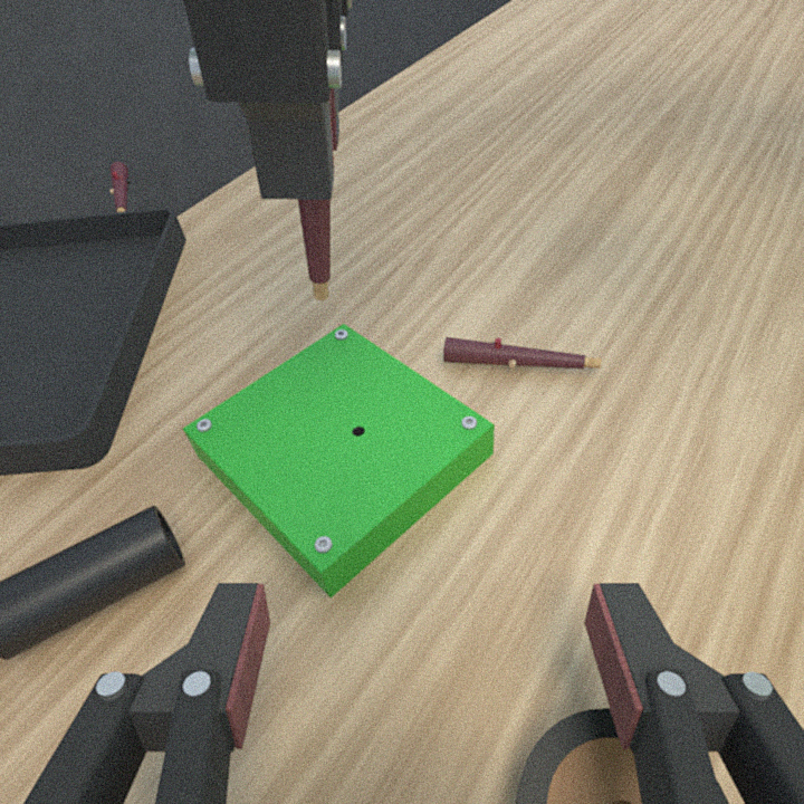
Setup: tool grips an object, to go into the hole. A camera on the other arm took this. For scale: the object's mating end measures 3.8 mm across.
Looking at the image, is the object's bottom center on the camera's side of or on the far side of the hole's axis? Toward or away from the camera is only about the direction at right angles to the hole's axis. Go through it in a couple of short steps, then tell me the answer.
Bottom at [321, 295], hole at [358, 431]
Gap along the axis ≈ 55.6 mm
Pushed straight in, it lands at [354, 440]
Its miss has a component of 7.7 px towards the camera
Scale that way ≈ 2.46 px/mm
Offset = 7.7 / 2.46 = 3.1 mm
So: Camera's side

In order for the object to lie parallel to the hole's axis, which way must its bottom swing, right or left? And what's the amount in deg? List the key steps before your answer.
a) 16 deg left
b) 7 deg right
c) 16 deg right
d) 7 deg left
Bottom at [321, 295]
20 mm back along its center line: [315, 223]
If it were straight, that would be at [303, 221]
The difference has a component of 11.2 px right
At about 4.64 px/mm, that's 11.2 / 4.64 = 2.4 mm
Its rear end leans asin(2.4 / 20) = 7° that way, so its bottom points left
So: b

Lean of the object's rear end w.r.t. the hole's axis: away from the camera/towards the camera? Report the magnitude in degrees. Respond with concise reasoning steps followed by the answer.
If it were straight, the object would be seen about 54° from end-on
It's seen about 50° from end-on
Its rear end leans 54 - 50 = 4° towards the camera, so its bottom points away from the camera
So: Towards, 4 deg
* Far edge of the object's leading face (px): [320, 290]
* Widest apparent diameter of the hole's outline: 13 px
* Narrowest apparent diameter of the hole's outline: 10 px
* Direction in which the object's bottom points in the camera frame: [-0.05, 0.64, 0.77]
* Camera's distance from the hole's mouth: 19.1 cm
